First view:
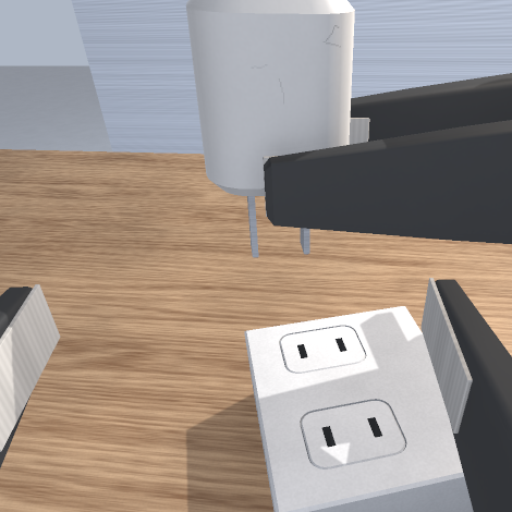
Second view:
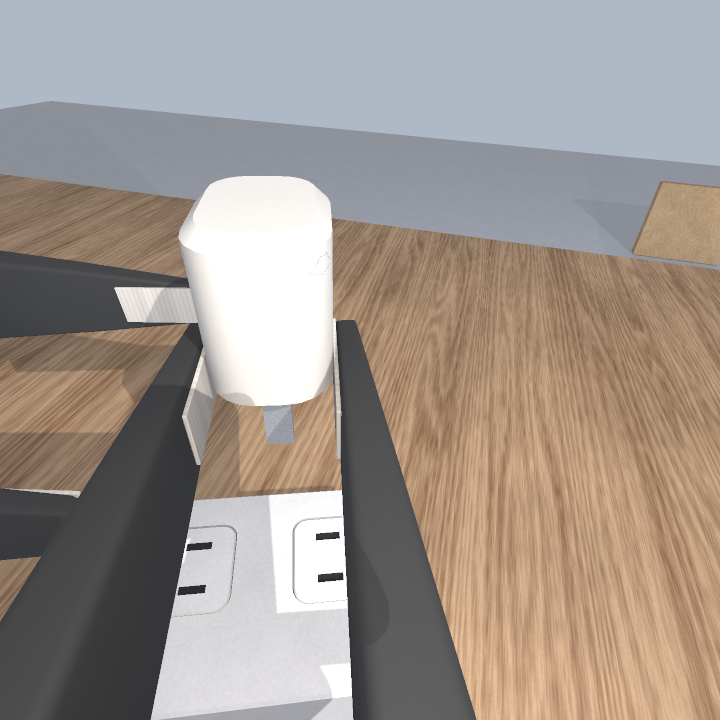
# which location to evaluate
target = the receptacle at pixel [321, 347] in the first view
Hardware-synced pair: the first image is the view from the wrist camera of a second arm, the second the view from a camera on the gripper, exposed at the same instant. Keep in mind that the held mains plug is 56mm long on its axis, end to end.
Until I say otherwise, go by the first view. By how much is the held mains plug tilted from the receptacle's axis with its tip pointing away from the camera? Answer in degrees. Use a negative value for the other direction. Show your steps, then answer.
If it were straight, the held mains plug would be seen about 62° from end-on
It's seen about 62° from end-on
Its top leans 62 - 62 = 0°
=> 0

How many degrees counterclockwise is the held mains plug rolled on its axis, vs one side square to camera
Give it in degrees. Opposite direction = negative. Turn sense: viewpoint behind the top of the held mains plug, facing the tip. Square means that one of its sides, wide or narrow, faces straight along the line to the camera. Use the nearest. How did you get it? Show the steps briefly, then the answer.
Across its tip, its midline runs from (251, 252) to (307, 248)
Square to the camera, that would run from (251, 251) to (308, 250)
So it's rolled about 5° counterclockwise
=> 5

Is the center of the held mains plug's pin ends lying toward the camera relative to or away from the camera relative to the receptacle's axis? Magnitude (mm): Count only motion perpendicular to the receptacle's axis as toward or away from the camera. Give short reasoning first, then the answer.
The first view: tip at (280, 250), receptacle at (321, 347)
The second view: tip at (282, 422), receptacle at (329, 555)
Let g be the gap along the axis, d the offset away from the first view's camera, and s the offset to the right in the first view
s ≈ -9.9 mm
In the first view it looks 25.1 mm out along the axis: 0.78 g + 0.62 d + 0.02 s = 25.1
In the second view it looks -11.8 mm across the axis (right is positive): 1.0 d - 0.08 s = -11.8
Solving: g = 42.4 mm, d = -12.6 mm
=> Toward, 12.6 mm

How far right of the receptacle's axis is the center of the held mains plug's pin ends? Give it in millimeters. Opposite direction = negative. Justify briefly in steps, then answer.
Tip at (280, 250), receptacle at (321, 347)
Gap along the axis ≈ 42.4 mm
Pushed straight in, it lands at (292, 376)
Its miss has a component of 31.8 px left
Scale that way ≈ 3.22 px/mm
Offset = 31.8 / 3.22 = 9.9 mm
=> -9.9

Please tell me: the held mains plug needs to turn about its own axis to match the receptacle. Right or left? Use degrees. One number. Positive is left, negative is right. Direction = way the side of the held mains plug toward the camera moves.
-2

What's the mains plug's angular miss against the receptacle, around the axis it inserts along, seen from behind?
2 degrees clockwise

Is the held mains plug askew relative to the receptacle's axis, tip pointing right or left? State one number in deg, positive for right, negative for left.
-3

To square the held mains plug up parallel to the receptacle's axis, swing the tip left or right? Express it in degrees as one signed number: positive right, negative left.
3
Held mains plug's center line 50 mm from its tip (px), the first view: (271, 24)
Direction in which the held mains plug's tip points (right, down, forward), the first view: [-0.03, 0.80, 0.60]
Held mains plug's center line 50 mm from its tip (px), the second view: (262, 232)
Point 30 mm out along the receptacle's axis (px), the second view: (329, 489)
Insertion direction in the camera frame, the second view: [-0.04, 0.80, 0.59]
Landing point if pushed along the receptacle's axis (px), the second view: (290, 523)

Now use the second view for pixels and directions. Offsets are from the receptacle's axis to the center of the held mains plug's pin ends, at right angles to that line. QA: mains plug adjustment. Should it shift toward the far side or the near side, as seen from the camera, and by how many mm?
Near side, 11.7 mm

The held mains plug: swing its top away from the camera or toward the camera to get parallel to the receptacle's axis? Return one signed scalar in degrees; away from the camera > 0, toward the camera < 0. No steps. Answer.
3
